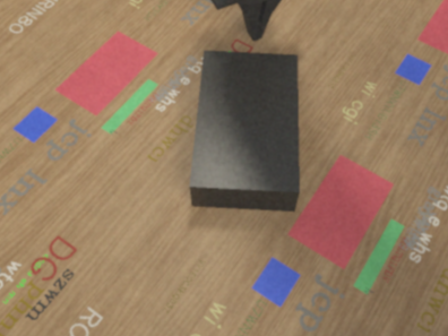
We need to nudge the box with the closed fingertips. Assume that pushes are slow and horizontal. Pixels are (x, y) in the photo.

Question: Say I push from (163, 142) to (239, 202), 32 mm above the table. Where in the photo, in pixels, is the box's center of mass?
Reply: (247, 127)

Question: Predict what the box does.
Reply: It slides, and turns counterclockwise by about 25° (seen from above).
